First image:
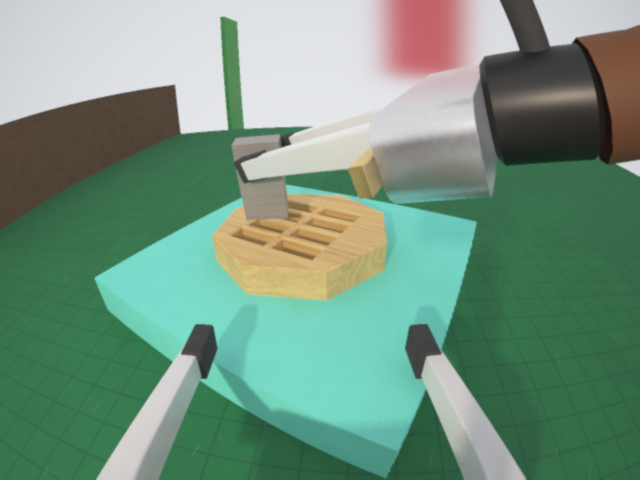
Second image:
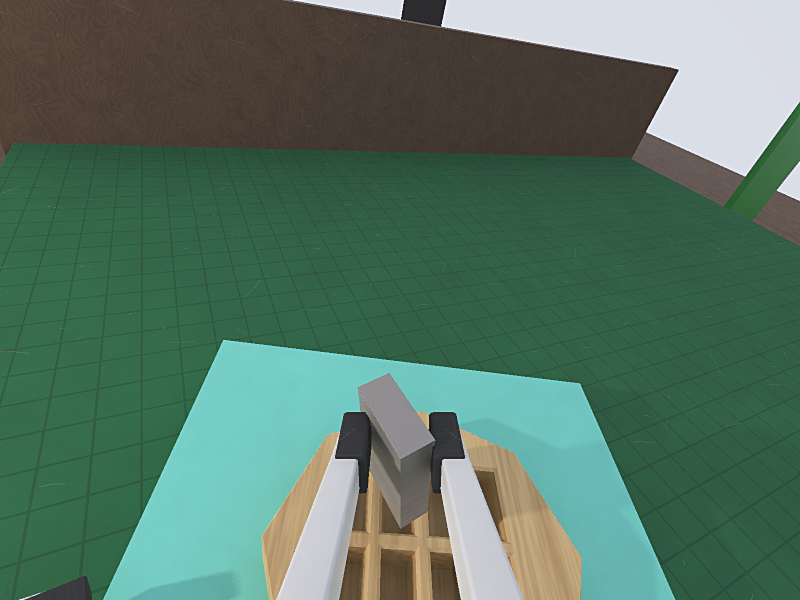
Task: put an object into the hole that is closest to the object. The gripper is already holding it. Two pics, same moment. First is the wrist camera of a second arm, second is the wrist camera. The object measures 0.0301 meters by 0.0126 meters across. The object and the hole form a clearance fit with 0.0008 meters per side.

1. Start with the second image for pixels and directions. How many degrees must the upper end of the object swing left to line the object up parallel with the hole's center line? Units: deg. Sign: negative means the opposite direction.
-8
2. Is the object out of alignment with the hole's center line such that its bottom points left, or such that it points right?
right
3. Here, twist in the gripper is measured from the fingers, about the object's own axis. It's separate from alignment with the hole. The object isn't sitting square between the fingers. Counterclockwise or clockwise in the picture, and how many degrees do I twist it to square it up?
Clockwise, 30°
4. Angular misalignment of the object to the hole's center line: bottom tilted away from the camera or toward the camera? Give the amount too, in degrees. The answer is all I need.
away, 8 degrees
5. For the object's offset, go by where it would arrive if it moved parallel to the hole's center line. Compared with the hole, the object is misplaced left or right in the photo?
Left
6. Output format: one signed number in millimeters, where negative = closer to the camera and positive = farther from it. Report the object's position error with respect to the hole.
-3.0
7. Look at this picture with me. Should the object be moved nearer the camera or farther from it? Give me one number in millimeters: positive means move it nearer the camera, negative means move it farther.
-3.0 mm
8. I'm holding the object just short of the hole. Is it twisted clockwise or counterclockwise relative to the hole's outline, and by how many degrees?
Counterclockwise, 30 degrees.
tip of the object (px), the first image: (267, 214)
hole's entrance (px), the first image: (269, 224)
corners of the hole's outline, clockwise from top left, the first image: (247, 223), (259, 216), (291, 224), (280, 232)
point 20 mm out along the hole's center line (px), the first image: (267, 199)
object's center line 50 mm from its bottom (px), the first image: (257, 152)
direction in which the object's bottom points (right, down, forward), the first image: [0.06, 0.77, 0.64]
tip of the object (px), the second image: (395, 487)
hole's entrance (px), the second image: (398, 494)
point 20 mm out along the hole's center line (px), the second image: (407, 471)
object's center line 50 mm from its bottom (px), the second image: (394, 426)
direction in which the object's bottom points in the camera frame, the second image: [0.00, 0.73, 0.68]
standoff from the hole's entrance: 9.7 mm
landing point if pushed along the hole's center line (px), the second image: (391, 498)
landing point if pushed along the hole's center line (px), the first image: (268, 226)
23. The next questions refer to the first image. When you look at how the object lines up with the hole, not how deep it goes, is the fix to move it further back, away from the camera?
Yes
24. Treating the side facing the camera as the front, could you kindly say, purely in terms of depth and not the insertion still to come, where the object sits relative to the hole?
In front of it
